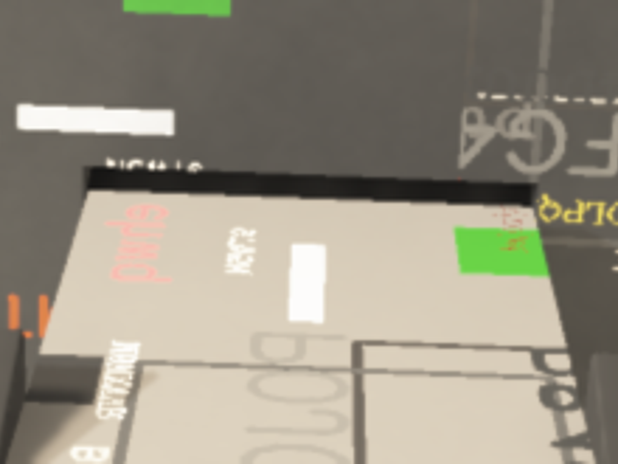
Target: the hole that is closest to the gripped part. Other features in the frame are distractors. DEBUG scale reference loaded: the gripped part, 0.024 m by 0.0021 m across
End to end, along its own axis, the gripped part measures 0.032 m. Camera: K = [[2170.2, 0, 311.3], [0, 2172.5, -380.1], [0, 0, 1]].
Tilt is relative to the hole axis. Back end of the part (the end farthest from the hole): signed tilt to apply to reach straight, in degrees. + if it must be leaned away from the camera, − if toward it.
17°
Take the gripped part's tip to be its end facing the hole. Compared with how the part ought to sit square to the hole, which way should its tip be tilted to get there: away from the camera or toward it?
Toward it
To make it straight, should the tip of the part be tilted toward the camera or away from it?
The tip should be tilted 17° toward the camera.
